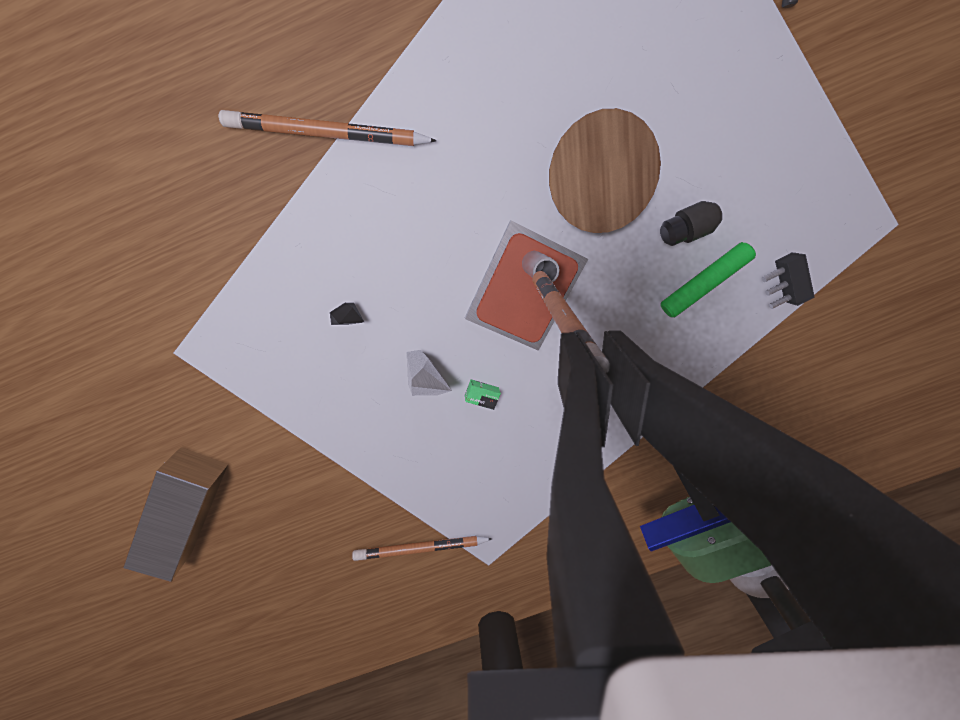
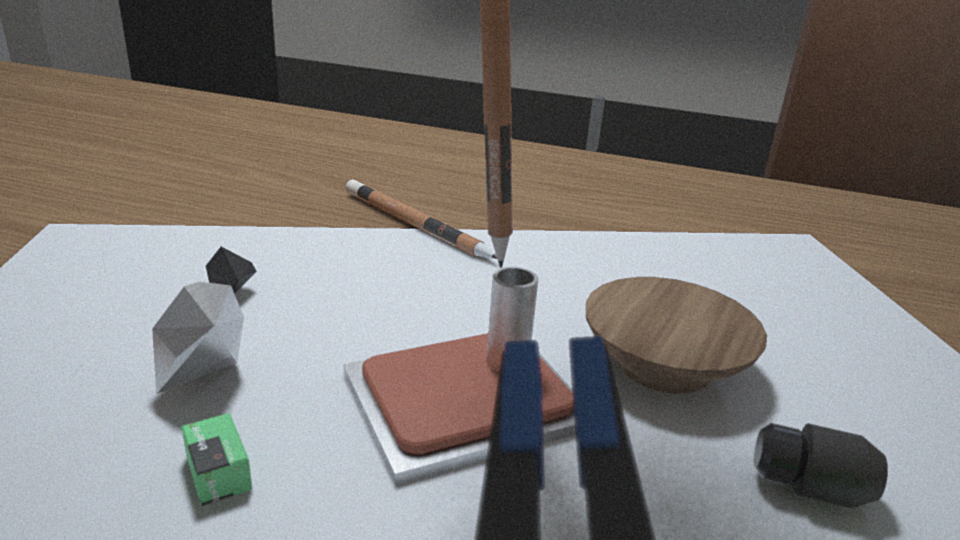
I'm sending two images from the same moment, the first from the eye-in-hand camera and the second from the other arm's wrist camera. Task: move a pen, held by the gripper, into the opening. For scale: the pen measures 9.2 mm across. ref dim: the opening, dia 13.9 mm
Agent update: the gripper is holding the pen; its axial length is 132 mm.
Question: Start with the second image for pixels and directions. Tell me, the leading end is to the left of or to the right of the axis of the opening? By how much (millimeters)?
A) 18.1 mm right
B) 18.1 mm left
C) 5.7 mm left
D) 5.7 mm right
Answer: C

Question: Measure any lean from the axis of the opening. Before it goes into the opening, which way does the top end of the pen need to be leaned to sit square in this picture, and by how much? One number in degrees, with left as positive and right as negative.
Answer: -5°

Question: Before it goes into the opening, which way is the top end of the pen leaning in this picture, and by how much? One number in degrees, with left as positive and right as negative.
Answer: 5°

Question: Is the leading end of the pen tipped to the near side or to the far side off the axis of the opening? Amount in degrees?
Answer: Far side, 2°

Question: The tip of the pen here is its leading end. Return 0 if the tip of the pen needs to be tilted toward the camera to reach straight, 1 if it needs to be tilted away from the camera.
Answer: 0

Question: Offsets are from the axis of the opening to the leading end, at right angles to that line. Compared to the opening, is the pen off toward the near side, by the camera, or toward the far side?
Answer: Toward the far side, 3.6 mm.
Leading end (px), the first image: (536, 272)
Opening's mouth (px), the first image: (546, 271)
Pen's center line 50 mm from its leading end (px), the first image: (551, 296)
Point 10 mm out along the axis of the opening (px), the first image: (550, 274)
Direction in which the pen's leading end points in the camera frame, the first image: [-0.02, -0.45, 0.89]
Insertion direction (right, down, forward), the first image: [-0.07, -0.37, 0.93]
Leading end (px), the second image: (501, 267)
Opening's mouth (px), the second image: (515, 276)
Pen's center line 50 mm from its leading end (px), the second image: (498, 137)
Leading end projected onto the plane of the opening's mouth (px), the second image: (500, 270)
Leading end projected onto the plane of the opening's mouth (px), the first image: (535, 272)

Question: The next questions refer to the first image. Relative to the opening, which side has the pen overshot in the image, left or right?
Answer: Left

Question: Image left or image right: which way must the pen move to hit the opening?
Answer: Image right

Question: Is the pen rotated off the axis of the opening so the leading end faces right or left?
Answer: Right

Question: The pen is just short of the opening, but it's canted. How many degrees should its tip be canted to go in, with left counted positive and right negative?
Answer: +3°
